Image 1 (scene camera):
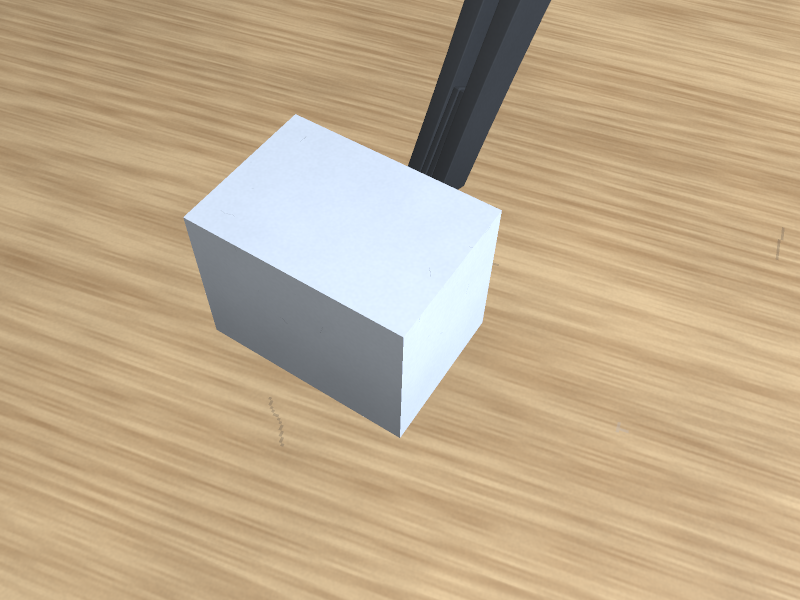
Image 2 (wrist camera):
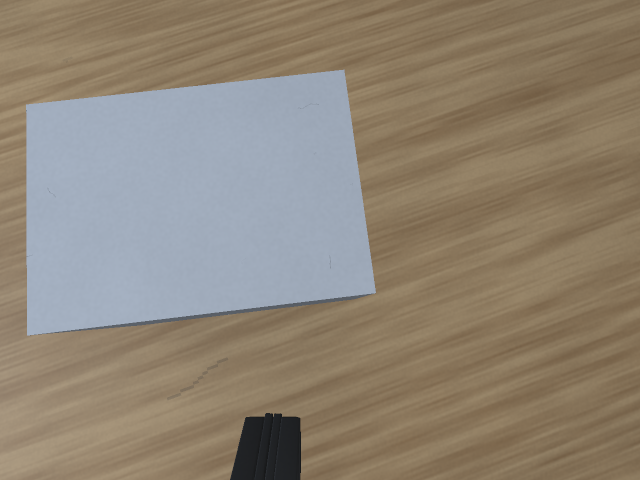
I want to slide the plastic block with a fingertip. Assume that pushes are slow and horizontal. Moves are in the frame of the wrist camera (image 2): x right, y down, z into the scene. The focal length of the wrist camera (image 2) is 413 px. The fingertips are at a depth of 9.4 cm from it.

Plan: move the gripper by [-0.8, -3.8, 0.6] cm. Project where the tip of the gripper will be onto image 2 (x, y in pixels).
[242, 266]

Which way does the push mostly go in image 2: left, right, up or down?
up

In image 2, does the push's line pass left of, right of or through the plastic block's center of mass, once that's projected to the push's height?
Through it

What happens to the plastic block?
It slides along with almost no turn.
